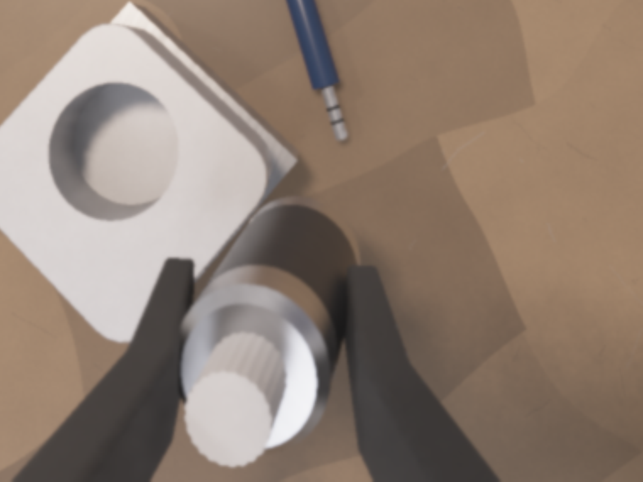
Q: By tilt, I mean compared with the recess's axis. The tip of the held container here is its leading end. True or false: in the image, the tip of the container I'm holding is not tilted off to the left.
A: True

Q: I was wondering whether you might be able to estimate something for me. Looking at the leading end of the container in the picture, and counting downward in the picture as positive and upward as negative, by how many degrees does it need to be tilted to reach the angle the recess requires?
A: +8°

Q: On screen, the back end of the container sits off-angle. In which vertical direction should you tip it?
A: Up

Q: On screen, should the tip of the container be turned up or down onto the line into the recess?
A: down

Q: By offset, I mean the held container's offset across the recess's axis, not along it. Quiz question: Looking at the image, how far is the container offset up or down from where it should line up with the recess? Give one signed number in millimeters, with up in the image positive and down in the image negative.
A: -20.0 mm

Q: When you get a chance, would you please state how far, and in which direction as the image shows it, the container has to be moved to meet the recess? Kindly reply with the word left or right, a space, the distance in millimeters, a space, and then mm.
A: left 40.2 mm

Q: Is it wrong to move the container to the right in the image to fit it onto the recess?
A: Yes
